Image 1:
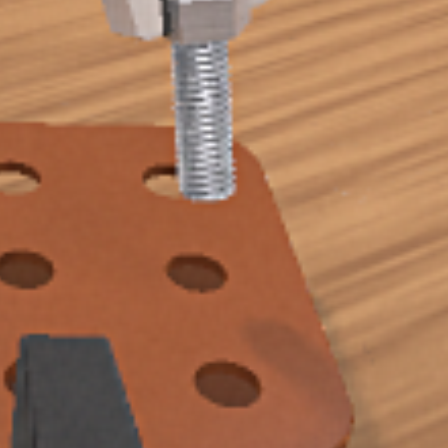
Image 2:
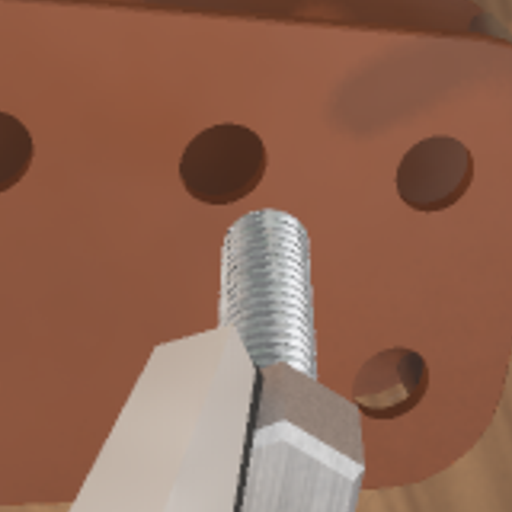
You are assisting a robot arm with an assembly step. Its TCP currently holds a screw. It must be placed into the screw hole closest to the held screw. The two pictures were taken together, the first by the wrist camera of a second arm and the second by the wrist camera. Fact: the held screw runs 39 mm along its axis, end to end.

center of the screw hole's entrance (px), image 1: (196, 272)
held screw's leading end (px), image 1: (206, 190)
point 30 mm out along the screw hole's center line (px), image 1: (214, 134)
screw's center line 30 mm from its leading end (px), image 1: (198, 31)
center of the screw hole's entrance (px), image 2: (223, 164)
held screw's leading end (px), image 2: (265, 243)
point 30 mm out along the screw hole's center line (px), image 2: (268, 287)
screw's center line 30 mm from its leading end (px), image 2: (267, 433)
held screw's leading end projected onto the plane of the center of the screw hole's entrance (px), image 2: (236, 168)
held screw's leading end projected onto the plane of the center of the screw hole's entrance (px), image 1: (195, 278)
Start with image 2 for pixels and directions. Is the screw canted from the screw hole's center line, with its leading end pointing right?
yes
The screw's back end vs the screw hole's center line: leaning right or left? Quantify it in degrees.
left, 12°
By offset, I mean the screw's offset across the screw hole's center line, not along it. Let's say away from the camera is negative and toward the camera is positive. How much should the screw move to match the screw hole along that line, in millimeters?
+1 mm
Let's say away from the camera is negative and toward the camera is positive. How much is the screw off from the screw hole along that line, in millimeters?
-1 mm
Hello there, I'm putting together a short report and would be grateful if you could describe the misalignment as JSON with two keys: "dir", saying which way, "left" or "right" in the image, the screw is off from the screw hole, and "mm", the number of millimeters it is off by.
{"dir": "right", "mm": 1}
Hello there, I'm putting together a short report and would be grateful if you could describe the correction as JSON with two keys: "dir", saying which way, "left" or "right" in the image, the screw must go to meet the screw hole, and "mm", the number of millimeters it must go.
{"dir": "left", "mm": 1}
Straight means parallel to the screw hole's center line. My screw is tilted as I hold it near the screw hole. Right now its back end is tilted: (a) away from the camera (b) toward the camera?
a
